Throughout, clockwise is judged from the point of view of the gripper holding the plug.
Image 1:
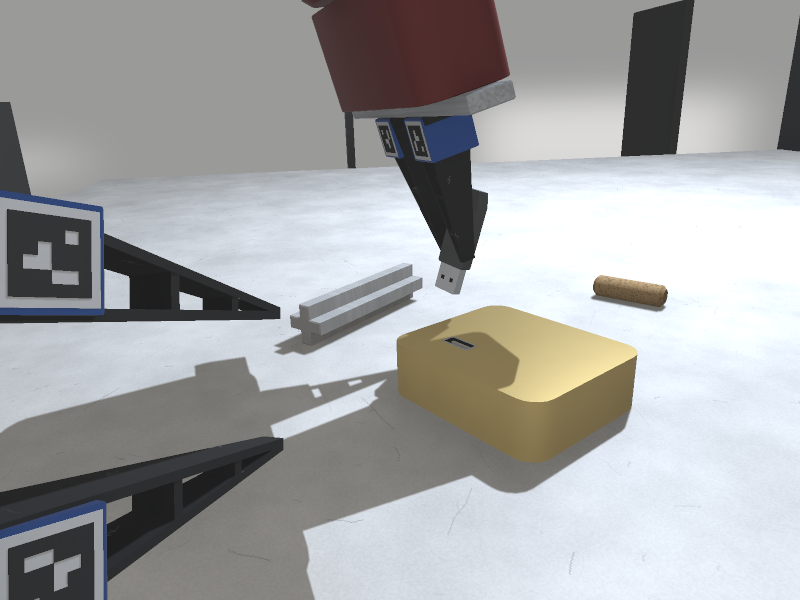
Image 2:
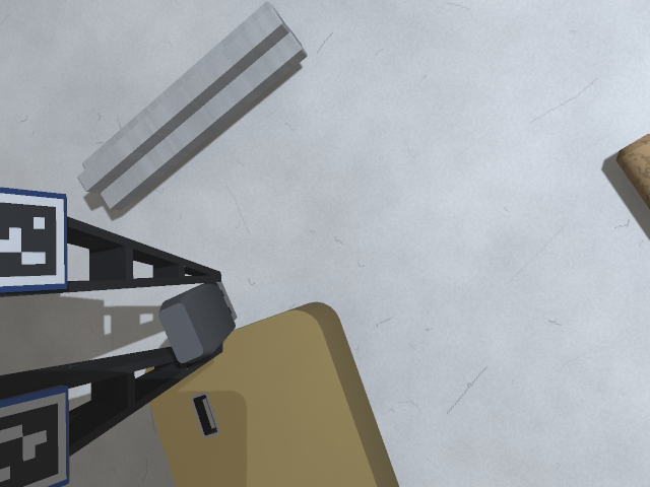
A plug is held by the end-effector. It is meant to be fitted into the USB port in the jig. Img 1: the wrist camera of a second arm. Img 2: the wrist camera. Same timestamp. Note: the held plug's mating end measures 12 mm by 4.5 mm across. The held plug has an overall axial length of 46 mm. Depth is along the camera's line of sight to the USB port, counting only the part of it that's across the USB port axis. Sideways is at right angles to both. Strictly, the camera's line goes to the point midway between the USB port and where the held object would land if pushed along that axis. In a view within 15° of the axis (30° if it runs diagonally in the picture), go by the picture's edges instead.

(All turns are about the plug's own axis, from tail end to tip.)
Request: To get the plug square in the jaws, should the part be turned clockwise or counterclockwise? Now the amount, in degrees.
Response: Clockwise, 22°

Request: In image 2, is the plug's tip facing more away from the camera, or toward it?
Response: Away
